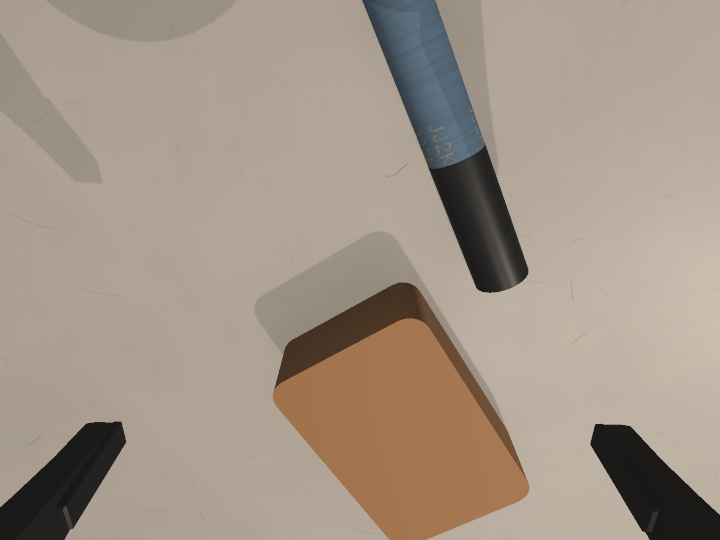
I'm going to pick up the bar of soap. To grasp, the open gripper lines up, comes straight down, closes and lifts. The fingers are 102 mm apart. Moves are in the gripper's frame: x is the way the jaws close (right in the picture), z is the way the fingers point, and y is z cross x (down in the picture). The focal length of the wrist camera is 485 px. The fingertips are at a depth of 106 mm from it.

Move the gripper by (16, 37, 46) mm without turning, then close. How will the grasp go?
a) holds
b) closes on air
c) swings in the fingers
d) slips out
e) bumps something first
a

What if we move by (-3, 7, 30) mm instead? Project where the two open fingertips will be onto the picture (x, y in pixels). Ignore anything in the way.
(164, 375) and (528, 377)

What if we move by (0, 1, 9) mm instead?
(142, 407) and (573, 409)

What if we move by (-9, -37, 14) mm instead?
(79, 251) and (554, 254)

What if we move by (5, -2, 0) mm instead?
(146, 424) and (616, 426)

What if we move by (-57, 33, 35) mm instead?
(10, 436) and (338, 437)

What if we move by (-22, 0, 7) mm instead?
(43, 408) and (482, 410)

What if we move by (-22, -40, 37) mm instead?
(75, 206) and (474, 208)
